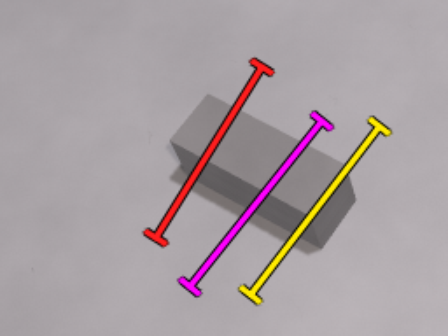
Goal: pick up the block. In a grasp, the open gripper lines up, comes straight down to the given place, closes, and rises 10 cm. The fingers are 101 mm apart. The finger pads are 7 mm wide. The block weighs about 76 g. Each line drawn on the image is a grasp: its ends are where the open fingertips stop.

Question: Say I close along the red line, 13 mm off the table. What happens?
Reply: It's held firmly, and lifts cleanly.
